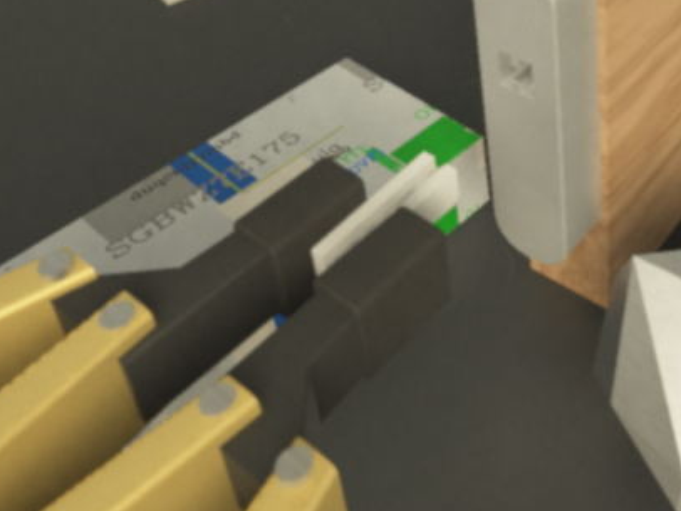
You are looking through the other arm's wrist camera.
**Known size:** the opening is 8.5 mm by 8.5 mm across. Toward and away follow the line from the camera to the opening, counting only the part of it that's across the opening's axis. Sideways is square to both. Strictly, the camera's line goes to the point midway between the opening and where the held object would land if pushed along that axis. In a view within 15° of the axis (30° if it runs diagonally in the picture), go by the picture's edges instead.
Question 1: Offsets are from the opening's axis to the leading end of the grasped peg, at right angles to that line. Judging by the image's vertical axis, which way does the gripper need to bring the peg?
Up

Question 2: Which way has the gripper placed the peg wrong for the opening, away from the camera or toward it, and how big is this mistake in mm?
Away from the camera, 4.6 mm.
